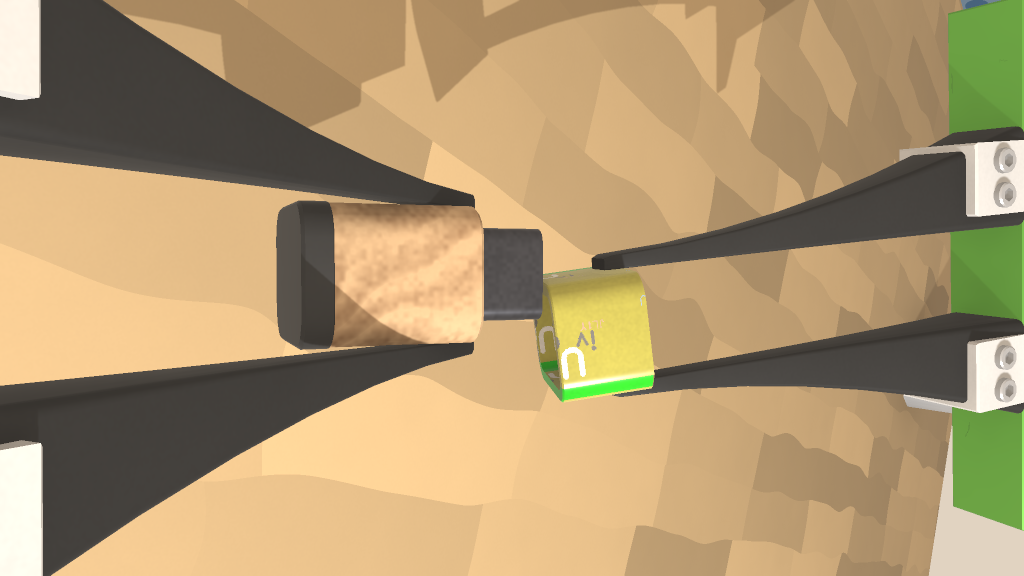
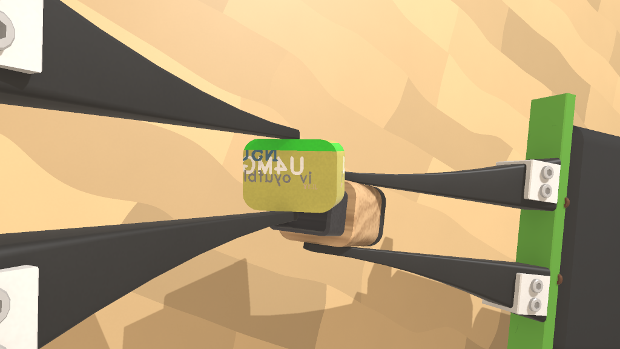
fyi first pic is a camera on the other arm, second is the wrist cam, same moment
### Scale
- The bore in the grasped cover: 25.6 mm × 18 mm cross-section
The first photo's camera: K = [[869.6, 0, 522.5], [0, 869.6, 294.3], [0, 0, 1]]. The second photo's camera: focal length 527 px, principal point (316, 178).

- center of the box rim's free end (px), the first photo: (517, 273)
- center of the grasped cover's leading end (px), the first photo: (544, 335)
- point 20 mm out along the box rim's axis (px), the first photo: (606, 273)
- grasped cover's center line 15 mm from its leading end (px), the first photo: (617, 324)
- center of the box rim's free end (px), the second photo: (300, 208)
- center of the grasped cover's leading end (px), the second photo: (301, 172)
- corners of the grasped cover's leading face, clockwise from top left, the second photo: (259, 139), (345, 140), (344, 206), (259, 203)
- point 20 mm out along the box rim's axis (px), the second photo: (270, 205)
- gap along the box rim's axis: 5 mm
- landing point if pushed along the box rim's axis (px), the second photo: (308, 174)
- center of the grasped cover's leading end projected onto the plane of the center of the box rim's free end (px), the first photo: (520, 336)
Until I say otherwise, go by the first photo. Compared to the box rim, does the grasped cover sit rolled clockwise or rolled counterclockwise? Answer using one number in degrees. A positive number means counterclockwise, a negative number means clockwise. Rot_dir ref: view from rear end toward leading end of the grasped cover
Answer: 3
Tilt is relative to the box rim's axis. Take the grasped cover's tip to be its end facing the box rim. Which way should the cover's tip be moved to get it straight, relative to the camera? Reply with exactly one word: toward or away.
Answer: toward
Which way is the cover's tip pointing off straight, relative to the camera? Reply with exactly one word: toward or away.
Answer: away
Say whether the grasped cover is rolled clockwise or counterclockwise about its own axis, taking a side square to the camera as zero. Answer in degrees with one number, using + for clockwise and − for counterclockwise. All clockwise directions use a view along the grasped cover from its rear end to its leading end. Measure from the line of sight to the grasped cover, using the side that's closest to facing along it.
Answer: -10
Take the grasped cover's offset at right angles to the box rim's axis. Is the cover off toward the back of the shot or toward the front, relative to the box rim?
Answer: Toward the front
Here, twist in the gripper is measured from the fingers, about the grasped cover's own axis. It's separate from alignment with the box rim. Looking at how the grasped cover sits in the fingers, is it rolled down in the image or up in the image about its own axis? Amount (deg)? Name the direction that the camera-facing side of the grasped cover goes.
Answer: 0°
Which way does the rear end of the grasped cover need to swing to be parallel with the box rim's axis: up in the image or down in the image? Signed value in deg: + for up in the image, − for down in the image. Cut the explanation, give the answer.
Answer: -7
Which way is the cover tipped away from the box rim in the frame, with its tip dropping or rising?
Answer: dropping
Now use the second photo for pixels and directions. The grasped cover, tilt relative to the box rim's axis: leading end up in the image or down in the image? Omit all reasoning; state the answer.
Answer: up
